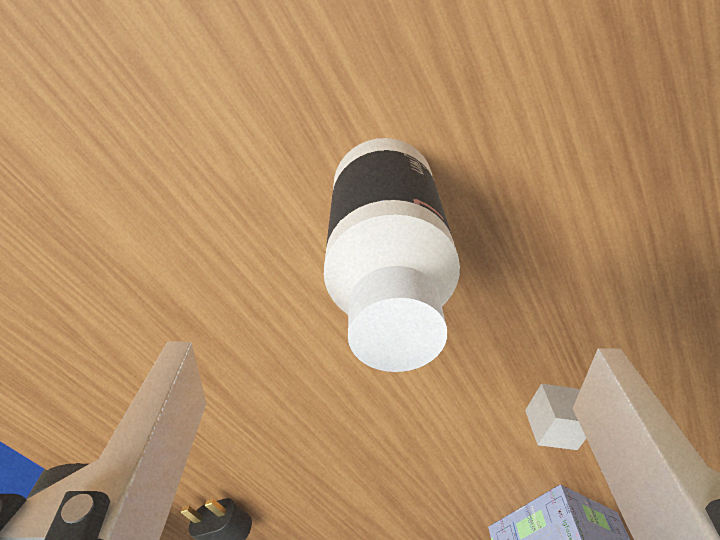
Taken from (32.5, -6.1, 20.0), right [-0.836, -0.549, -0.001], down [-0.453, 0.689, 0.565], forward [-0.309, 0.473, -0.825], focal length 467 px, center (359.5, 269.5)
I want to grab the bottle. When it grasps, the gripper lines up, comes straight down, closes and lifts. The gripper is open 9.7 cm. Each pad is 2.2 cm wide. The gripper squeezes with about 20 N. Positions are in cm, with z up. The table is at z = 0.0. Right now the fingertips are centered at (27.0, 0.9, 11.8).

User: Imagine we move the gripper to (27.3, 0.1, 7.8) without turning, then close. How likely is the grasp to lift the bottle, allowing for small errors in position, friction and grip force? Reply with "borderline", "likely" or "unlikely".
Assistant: likely

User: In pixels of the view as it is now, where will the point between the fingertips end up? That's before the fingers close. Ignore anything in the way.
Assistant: (392, 259)

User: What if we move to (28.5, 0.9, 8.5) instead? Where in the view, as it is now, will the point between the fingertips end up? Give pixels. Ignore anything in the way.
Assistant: (344, 273)

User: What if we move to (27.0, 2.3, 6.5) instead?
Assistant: (361, 288)
